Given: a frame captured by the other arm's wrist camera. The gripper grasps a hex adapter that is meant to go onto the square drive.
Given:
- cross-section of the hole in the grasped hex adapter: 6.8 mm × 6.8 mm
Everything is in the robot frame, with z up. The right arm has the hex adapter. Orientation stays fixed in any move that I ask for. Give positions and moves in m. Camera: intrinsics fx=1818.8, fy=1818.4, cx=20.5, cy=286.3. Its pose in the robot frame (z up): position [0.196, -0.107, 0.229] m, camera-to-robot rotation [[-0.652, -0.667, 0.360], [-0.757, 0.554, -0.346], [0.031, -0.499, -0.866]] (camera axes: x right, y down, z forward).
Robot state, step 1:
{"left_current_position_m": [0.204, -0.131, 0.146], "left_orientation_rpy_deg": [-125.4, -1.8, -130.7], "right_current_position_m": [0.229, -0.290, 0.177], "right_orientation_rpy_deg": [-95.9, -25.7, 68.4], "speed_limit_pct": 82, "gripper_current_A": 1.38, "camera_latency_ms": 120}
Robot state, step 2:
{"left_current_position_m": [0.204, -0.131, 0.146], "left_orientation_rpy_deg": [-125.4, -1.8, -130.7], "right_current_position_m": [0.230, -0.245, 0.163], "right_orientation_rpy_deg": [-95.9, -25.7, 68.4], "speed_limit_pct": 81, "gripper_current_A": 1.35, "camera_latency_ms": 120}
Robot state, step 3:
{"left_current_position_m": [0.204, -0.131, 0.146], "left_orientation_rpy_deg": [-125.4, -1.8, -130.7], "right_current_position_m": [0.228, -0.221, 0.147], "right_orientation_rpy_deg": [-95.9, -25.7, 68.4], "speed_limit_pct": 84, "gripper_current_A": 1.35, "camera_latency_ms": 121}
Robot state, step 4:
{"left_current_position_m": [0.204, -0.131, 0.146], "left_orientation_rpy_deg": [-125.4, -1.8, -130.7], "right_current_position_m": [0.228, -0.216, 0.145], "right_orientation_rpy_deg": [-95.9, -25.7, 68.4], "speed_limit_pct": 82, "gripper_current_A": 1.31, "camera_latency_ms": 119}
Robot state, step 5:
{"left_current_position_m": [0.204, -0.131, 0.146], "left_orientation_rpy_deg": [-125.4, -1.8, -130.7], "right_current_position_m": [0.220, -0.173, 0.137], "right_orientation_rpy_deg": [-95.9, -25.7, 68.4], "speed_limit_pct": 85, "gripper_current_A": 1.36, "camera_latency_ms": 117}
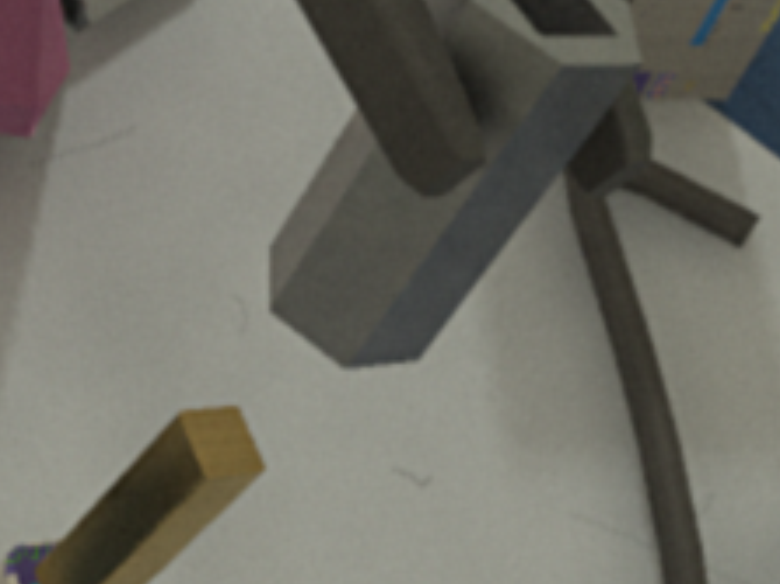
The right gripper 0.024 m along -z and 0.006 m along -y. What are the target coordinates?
[0.220, -0.179, 0.113]

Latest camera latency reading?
117 ms

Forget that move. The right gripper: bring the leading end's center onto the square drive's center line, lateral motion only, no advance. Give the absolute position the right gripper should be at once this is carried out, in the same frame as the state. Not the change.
[0.220, -0.178, 0.135]
